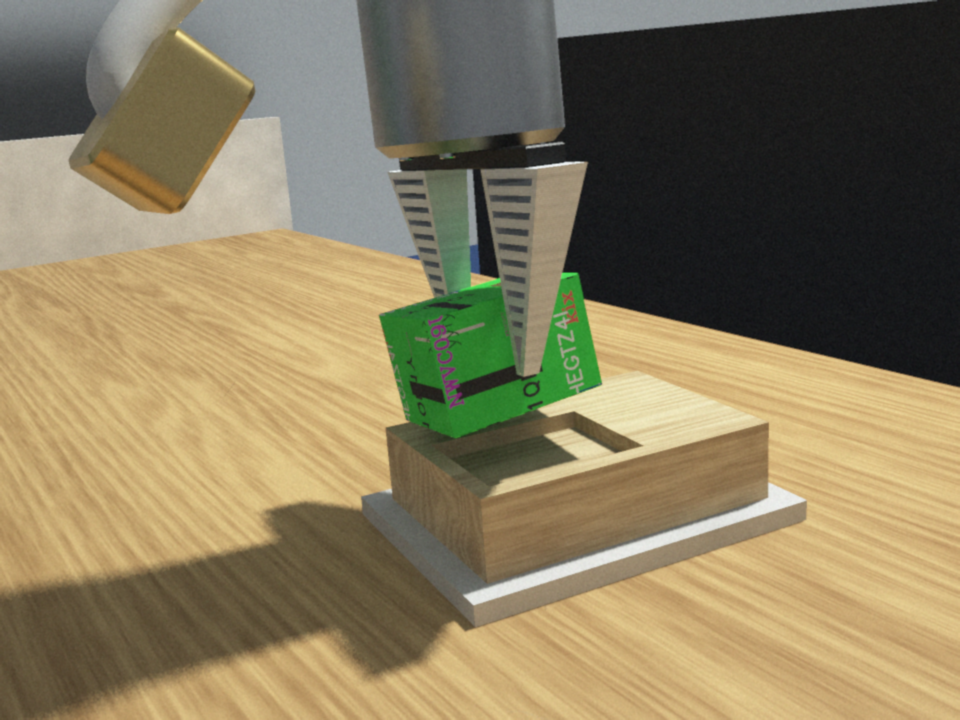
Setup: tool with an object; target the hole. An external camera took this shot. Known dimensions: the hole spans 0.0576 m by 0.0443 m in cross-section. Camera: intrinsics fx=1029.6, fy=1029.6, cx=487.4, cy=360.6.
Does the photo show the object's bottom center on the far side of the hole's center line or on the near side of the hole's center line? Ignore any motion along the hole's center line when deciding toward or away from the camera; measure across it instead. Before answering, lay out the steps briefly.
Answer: Bottom at [502, 403], hole at [535, 445]
Gap along the axis ≈ 11.3 mm
Pushed straight in, it lands at [504, 434]
Its miss has a component of 13.0 px to the far side
Scale that way ≈ 1.02 px/mm
Offset = 13.0 / 1.02 = 12.7 mm
Final answer: far side

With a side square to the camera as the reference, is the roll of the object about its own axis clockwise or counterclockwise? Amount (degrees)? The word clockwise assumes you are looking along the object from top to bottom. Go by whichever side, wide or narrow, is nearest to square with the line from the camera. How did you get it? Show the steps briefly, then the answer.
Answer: Across its bottom, its midline runs from [430, 429] to [569, 379]
Square to the camera, that would run from [424, 422] to [580, 385]
So it's rolled about 24° counterclockwise
Final answer: 24 degrees counterclockwise

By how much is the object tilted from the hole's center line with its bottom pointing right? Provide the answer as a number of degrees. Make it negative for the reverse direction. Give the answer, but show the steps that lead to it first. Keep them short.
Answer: Bottom at [502, 403]
30 mm back along its center line: [482, 320]
If it were straight, that would be at [496, 319]
The difference has a component of 14.5 px left
At about 2.94 px/mm, that's 14.5 / 2.94 = 4.9 mm
Its top leans asin(4.9 / 30) = 9° that way, so its bottom points right
Final answer: +9

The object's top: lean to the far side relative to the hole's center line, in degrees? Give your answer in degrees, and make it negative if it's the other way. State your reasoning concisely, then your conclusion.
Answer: If it were straight, the object would be seen about 72° from end-on
It's seen about 76° from end-on
Its top leans 76 - 72 = 4° to the far side, so its bottom points to the near side
Final answer: +4
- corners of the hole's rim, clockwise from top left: [431, 445], [574, 411], [644, 445], [489, 486]
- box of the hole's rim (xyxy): [431, 411, 644, 486]
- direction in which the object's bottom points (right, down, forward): [0.23, 0.95, 0.19]
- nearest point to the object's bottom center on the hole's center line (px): [533, 413]
